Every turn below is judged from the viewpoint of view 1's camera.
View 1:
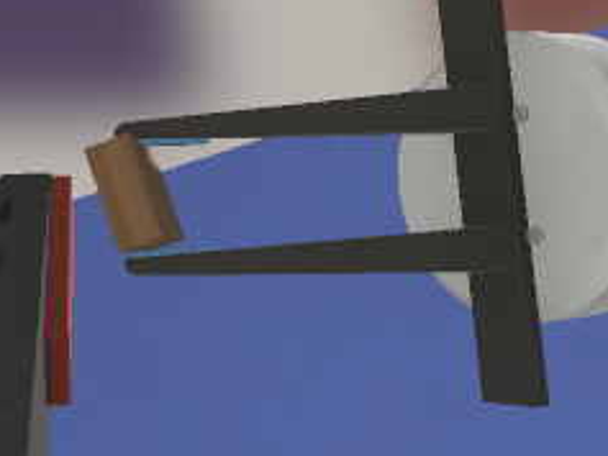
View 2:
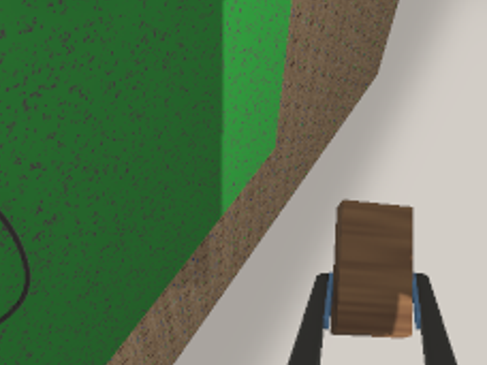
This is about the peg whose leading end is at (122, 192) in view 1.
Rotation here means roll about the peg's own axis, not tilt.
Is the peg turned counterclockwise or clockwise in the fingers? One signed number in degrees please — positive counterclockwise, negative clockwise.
+15

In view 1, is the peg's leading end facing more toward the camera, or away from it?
toward

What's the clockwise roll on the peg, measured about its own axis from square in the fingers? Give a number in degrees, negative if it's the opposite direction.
-15
